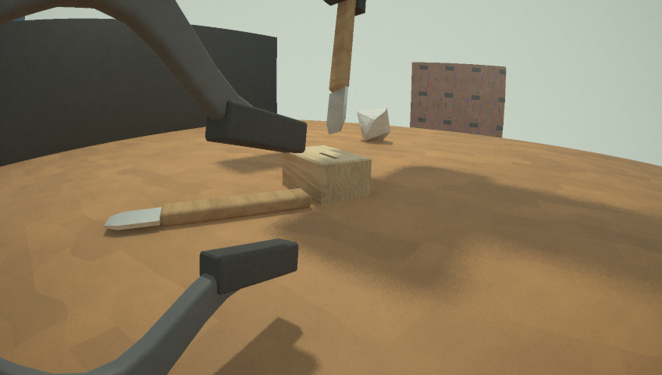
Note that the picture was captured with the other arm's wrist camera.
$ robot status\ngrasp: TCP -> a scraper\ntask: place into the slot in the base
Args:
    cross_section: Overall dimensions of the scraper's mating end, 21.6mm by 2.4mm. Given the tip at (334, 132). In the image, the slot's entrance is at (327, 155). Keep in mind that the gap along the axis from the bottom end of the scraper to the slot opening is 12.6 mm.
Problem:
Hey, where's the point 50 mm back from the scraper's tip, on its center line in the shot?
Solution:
(340, 67)
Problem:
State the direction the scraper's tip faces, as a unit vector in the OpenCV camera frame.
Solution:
[-0.09, 0.99, -0.07]
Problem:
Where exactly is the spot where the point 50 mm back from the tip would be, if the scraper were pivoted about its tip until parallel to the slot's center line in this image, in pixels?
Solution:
(335, 60)
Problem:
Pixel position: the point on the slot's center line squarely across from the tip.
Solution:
(328, 136)
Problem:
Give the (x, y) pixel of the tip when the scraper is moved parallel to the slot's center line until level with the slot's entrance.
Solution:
(334, 150)
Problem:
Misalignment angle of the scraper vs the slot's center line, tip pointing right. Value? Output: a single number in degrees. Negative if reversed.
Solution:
-5
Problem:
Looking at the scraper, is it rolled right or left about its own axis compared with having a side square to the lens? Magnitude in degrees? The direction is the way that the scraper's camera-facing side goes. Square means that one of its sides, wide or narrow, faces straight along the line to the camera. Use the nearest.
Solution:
right, 30 deg
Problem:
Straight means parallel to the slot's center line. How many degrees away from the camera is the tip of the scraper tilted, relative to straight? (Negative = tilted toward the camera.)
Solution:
-20°
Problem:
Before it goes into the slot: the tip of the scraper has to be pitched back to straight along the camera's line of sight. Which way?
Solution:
Away from the lens
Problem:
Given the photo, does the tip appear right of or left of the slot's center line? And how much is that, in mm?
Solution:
right, 4 mm
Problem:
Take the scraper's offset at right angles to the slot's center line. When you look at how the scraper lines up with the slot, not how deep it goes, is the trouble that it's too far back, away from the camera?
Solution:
Yes
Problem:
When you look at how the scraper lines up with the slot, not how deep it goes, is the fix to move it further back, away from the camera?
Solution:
No
